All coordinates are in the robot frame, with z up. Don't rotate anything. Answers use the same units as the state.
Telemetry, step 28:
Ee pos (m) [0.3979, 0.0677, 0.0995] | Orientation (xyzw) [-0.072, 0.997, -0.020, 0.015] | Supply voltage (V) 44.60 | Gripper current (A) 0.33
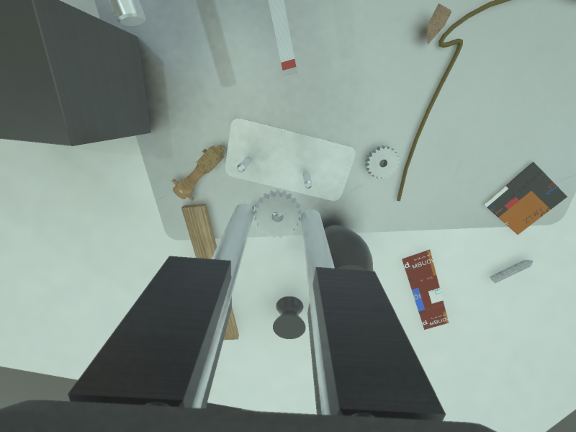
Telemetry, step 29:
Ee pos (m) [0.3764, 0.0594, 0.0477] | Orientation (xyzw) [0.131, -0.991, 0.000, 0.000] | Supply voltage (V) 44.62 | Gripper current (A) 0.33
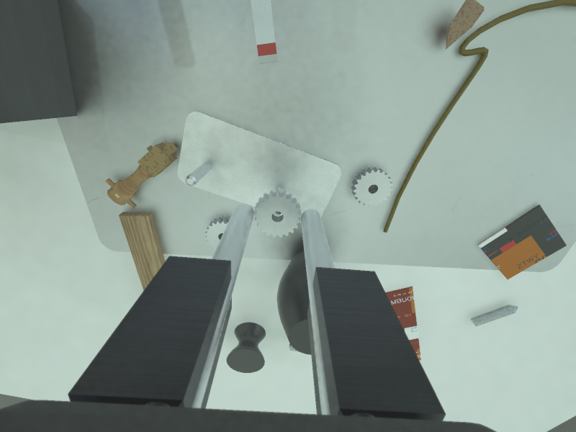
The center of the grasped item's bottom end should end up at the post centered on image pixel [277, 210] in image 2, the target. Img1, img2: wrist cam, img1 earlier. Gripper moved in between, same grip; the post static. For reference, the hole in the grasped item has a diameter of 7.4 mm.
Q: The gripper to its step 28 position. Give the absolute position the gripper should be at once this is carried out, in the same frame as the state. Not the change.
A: [0.3979, 0.0677, 0.0995]
